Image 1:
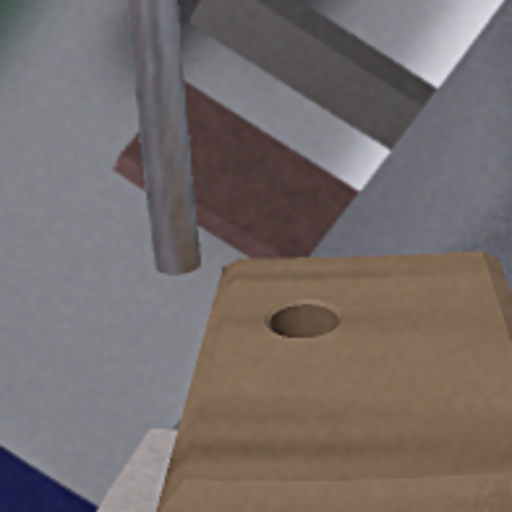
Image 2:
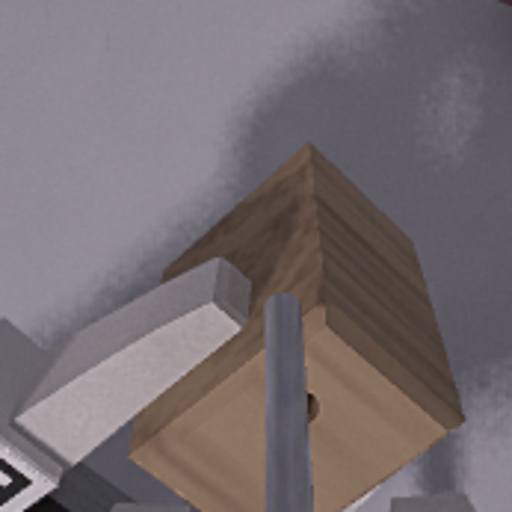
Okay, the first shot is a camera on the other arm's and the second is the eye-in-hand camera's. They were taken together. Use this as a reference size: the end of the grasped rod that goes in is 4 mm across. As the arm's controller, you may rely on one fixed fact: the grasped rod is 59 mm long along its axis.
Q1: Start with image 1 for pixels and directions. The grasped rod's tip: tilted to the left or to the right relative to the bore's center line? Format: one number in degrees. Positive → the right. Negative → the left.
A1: 0
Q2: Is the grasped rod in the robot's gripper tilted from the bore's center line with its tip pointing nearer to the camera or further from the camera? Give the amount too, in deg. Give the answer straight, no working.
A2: 0°
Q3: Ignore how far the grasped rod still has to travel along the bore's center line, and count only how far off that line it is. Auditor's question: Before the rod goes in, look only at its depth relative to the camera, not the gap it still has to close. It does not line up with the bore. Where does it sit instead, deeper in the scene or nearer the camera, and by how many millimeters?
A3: Deeper in the scene, 10.2 mm
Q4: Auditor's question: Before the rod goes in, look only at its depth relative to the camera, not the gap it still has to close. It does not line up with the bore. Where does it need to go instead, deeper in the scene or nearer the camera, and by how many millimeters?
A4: Nearer the camera, 10.2 mm
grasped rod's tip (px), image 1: (178, 264)
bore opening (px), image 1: (303, 317)
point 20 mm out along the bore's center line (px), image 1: (288, 63)
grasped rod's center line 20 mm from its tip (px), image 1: (155, 37)
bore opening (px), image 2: (296, 410)
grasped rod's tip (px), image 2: (283, 308)
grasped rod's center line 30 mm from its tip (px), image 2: (288, 491)
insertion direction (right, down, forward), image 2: [-0.01, -0.30, 0.95]
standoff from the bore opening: 0.03 cm
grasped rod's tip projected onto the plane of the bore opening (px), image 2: (283, 307)
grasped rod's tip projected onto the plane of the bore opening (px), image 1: (178, 267)
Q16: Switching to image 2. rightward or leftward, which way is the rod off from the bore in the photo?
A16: leftward
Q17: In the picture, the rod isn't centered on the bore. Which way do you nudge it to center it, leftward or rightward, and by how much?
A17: Rightward, 1.1 mm
